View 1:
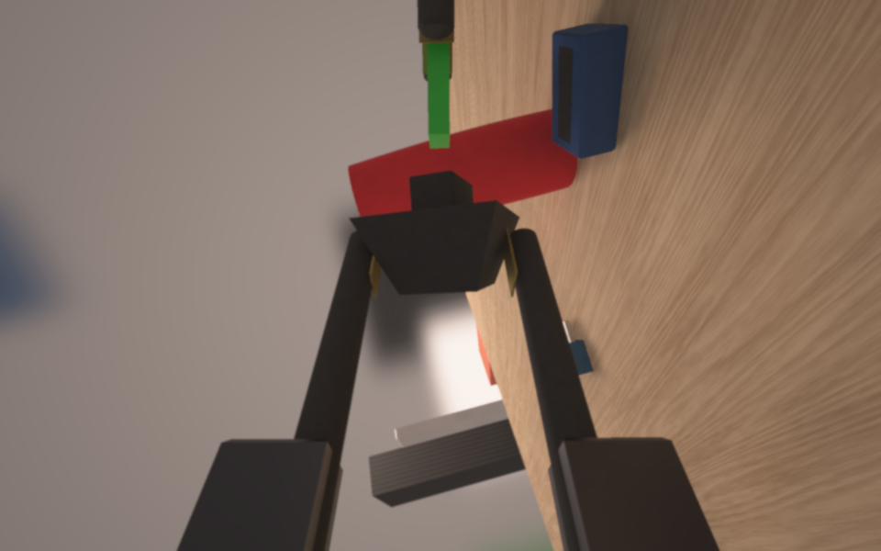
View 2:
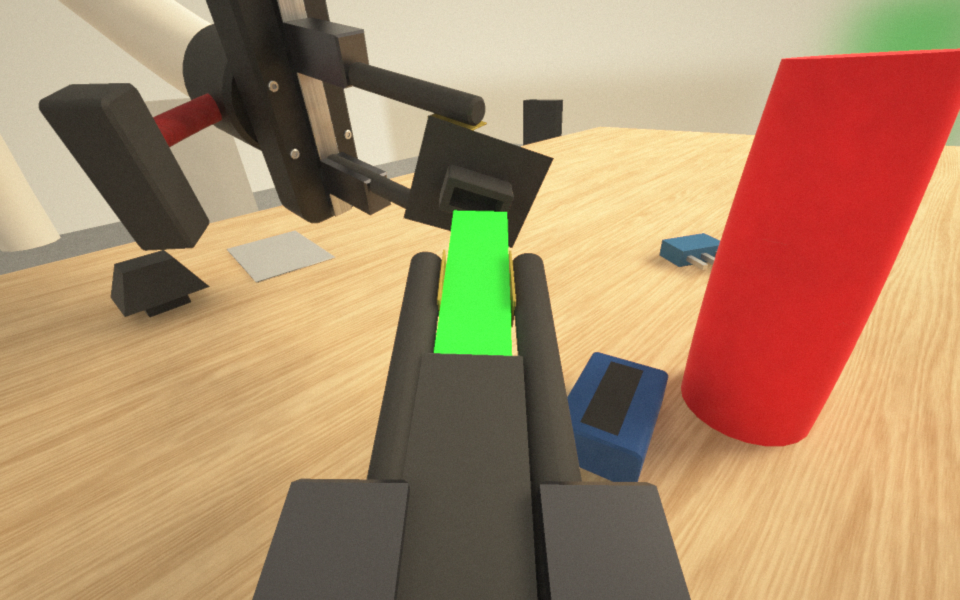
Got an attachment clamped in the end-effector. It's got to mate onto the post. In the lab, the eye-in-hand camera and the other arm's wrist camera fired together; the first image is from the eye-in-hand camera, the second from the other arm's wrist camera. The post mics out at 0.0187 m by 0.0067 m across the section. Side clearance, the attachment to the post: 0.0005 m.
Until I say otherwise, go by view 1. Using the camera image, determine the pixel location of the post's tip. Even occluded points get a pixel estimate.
(439, 141)
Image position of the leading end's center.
(443, 181)
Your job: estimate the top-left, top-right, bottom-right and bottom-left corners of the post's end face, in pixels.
(428, 134), (449, 133), (449, 147), (430, 148)
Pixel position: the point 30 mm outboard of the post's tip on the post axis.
(440, 232)
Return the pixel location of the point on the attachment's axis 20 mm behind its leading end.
(447, 241)
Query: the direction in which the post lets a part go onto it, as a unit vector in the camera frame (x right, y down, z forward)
[-0.01, -0.99, -0.12]
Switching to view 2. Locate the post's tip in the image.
(480, 219)
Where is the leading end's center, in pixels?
(476, 203)
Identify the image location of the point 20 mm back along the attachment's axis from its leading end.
(474, 181)
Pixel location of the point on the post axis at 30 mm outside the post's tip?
(482, 179)
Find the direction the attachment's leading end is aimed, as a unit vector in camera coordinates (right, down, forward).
[0.04, 0.65, -0.76]
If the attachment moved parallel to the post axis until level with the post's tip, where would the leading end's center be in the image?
(475, 222)
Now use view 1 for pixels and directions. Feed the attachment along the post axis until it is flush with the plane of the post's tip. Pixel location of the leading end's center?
(442, 140)
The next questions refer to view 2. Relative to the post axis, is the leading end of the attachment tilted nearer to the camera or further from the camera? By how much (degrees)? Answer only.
4 deg nearer
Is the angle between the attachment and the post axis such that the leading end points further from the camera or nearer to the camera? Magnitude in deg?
4 deg nearer
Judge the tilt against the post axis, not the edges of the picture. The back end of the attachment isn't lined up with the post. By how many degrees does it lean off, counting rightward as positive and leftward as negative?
-4°
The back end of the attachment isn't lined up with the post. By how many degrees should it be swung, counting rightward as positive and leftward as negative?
+4°
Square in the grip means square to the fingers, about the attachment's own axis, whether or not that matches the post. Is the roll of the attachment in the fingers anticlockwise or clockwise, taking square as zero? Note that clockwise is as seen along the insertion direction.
anticlockwise
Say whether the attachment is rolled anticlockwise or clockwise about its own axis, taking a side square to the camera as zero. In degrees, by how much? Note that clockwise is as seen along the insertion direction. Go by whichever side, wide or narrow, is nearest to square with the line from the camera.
23 deg anticlockwise
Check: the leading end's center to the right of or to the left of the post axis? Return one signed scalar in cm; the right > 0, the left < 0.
-0.18
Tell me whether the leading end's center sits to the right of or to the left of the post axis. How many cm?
0.18 cm left
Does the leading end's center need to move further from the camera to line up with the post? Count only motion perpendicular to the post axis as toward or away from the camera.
no
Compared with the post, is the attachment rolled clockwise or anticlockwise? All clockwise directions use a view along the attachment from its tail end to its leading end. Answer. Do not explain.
anticlockwise
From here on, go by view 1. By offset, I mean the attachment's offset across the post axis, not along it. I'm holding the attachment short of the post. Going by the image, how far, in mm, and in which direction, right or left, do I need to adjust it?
1.1 mm, left
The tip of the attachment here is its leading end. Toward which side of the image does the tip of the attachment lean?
Left
